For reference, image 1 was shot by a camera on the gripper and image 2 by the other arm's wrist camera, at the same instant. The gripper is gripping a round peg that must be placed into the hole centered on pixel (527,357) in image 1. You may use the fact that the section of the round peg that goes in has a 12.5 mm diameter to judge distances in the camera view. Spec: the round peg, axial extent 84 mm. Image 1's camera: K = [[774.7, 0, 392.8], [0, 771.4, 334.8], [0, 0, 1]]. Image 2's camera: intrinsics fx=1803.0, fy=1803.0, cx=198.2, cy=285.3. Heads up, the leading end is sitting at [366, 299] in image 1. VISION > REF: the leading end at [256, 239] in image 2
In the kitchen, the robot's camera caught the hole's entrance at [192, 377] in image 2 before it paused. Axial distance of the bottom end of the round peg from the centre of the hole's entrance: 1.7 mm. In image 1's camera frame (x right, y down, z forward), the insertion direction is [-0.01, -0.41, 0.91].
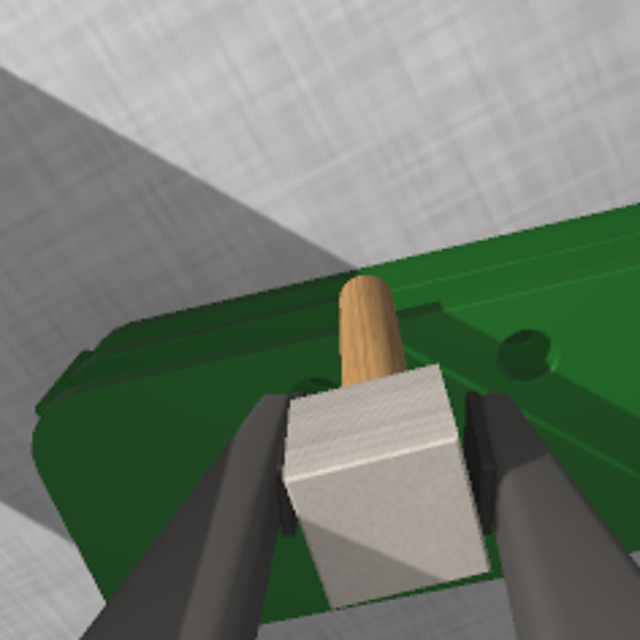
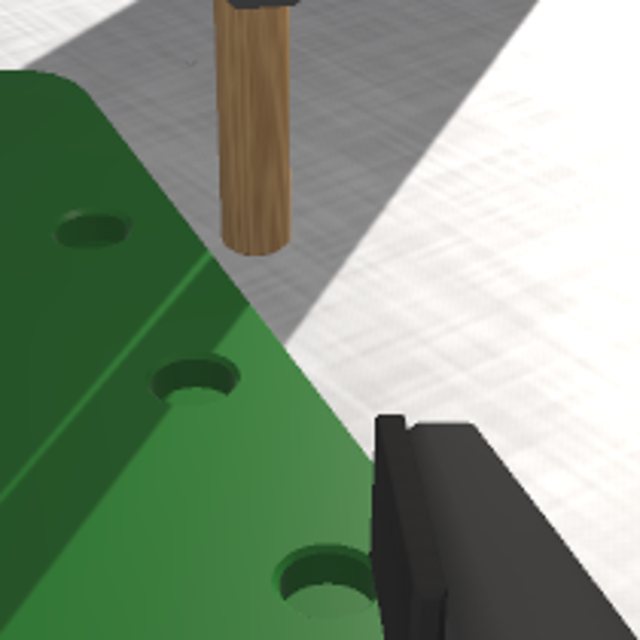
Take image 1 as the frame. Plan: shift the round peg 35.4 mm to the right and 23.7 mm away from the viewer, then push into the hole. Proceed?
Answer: No. Tilt the round peg's back end 4° to the left, pivoting on its leading end. Then make that move, and guide it straight in.
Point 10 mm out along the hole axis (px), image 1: [535, 376]
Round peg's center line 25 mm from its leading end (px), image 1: [371, 344]
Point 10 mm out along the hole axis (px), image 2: [189, 325]
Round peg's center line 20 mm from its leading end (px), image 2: [254, 143]
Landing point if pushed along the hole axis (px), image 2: [256, 247]
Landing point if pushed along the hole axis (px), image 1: [366, 296]
